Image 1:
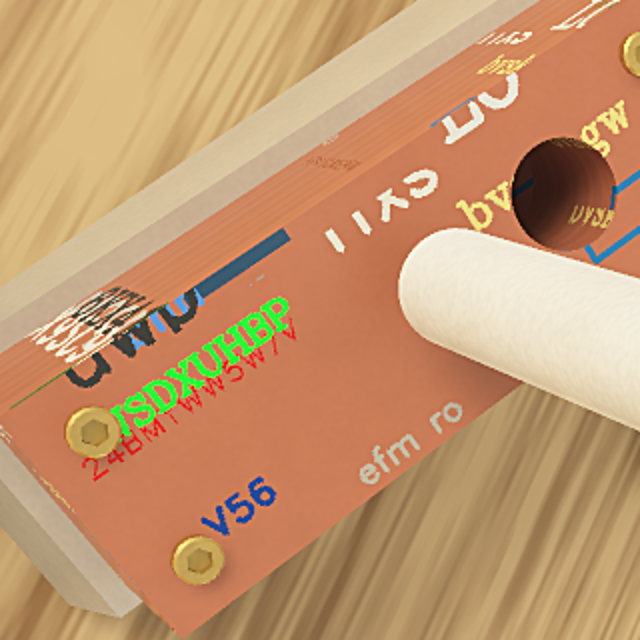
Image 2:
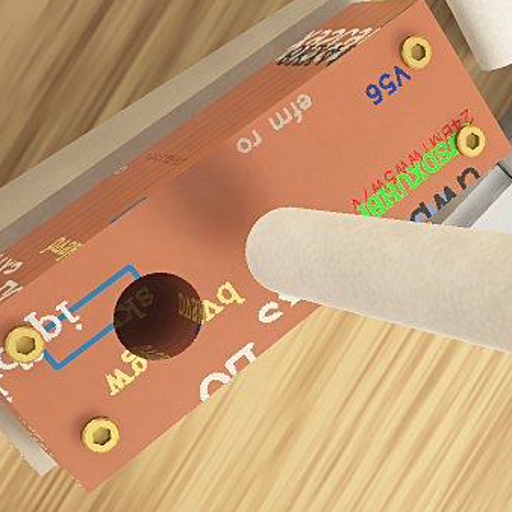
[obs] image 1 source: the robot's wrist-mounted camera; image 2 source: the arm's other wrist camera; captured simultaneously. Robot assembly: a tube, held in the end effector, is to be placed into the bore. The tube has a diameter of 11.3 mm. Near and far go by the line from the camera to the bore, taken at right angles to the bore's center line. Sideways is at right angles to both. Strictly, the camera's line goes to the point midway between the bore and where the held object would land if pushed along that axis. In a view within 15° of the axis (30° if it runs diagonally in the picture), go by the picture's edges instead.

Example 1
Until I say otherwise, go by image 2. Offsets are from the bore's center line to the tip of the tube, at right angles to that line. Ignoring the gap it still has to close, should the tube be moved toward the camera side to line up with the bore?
Yes
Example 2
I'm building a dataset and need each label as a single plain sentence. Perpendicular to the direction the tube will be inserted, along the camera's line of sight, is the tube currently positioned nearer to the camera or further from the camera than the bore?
It is positioned further from the camera.
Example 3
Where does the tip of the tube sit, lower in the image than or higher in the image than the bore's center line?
higher
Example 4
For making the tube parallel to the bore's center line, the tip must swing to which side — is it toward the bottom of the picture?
no
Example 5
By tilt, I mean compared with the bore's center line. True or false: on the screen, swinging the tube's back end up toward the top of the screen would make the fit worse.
True
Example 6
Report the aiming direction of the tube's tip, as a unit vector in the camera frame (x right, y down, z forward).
[-0.56, -0.07, 0.82]
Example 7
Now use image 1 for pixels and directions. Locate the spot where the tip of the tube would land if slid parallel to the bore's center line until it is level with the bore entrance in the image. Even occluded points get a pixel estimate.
[426, 280]
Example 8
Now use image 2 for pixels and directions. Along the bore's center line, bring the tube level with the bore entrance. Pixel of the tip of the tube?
[265, 243]
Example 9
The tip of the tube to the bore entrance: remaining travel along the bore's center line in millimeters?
8.2 mm
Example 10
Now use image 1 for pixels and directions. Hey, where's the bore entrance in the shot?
[565, 194]
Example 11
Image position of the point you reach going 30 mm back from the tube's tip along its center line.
[595, 337]
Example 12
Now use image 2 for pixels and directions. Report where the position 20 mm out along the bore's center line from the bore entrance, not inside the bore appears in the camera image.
[210, 341]
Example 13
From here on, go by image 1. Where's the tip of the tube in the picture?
[457, 288]
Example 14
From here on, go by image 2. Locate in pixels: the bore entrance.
[159, 316]
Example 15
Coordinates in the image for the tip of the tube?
[288, 250]
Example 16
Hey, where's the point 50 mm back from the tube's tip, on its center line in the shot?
[467, 284]
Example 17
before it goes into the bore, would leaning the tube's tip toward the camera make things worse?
no
